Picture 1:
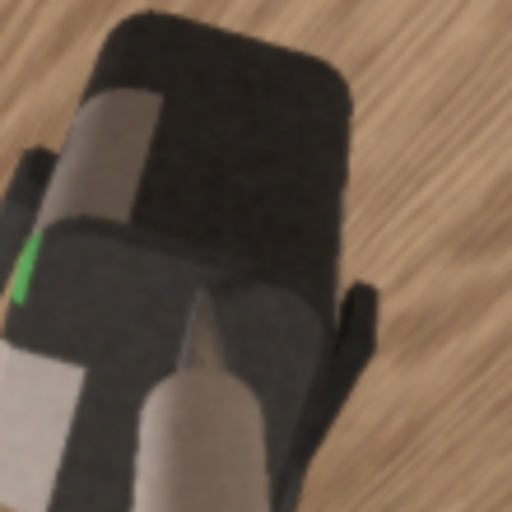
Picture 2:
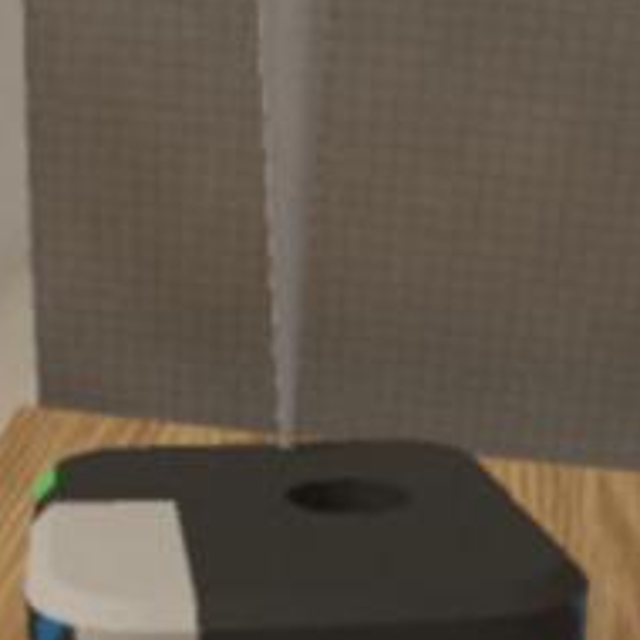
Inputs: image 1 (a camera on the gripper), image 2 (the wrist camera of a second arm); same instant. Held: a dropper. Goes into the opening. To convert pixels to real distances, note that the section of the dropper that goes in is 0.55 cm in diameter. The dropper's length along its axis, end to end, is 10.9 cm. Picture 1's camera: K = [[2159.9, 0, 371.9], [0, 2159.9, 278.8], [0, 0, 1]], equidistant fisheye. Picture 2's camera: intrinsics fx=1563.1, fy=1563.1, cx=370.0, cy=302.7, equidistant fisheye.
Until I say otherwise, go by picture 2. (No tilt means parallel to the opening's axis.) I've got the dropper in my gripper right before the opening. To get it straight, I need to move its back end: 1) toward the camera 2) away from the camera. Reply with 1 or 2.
1
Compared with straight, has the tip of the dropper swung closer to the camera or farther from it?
closer
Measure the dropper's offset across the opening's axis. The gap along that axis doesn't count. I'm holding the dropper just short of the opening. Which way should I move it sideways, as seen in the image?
Right.
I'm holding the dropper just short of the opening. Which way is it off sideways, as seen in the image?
Left.
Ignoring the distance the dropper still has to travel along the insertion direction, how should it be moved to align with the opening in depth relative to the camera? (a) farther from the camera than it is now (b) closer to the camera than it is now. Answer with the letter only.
b
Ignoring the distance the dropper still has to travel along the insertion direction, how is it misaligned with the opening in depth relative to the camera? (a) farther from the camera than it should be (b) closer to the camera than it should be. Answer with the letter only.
a
